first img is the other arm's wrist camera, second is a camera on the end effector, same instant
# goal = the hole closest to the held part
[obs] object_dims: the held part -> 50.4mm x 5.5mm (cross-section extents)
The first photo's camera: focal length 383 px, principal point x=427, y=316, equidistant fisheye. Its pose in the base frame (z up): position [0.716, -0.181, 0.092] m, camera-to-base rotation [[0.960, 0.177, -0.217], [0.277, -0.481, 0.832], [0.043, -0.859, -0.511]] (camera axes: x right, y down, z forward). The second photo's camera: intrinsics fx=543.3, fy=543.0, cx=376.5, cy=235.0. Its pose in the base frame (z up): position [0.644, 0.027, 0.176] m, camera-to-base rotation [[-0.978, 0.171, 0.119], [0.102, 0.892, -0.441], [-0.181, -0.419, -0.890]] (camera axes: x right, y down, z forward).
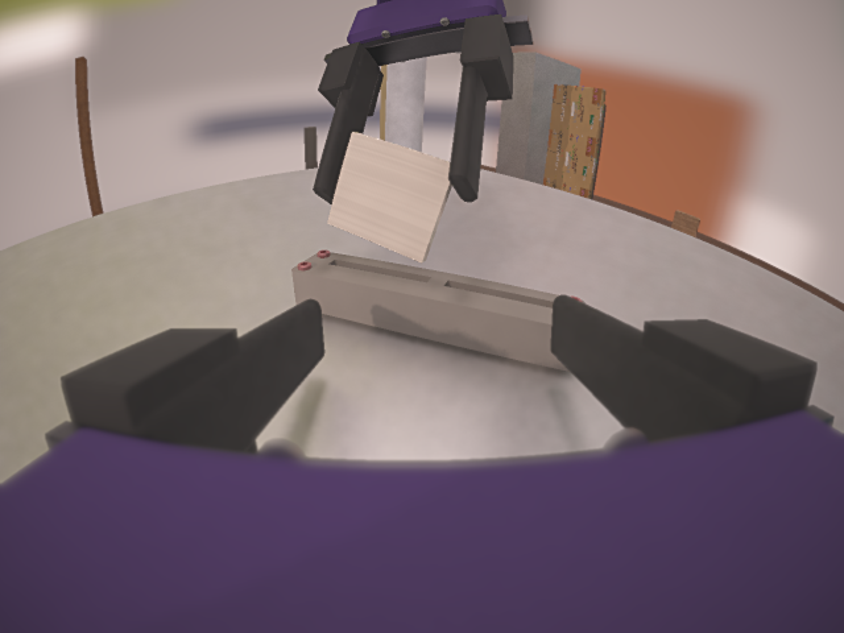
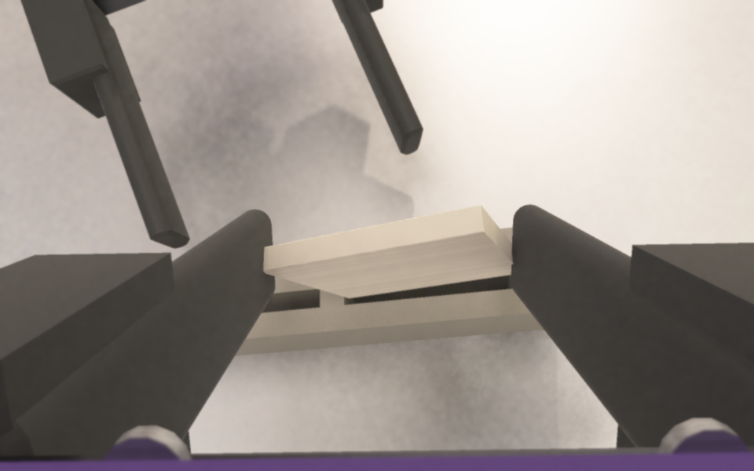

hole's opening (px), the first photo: x=377, y=270
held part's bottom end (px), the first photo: x=374, y=241
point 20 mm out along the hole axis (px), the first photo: x=377, y=229
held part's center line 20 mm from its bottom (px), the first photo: x=387, y=200
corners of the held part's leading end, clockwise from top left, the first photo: x=327, y=223, x=333, y=222, x=425, y=260, x=421, y=263
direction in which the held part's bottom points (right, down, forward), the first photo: [-0.31, 0.85, 0.42]
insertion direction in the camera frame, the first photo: [-0.04, 0.86, 0.51]
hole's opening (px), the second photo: x=425, y=287
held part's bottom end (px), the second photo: x=429, y=276
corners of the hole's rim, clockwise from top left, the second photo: x=343, y=286, x=510, y=269, x=513, y=288, x=344, y=305
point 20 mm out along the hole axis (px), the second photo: x=418, y=262
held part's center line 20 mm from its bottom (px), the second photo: x=404, y=263
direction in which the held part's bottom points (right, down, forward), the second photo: [0.40, 0.23, 0.89]
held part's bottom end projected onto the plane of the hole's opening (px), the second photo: x=433, y=292
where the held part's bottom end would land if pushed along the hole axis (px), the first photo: x=375, y=267

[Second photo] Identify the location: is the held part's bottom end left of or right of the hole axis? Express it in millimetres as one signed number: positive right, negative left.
1.9

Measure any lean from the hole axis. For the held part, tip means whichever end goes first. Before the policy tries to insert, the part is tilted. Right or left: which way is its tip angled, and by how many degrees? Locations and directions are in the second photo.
Right, 15 degrees

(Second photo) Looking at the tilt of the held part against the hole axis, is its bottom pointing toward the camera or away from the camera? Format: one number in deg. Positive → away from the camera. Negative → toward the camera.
7

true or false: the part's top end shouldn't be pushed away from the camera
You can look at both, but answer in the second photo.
false

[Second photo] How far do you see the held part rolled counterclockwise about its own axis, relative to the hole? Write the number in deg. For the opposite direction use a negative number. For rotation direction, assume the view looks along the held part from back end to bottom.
-1

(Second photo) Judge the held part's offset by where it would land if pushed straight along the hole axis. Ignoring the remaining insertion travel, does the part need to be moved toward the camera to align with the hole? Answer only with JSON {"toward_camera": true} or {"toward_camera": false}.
{"toward_camera": false}
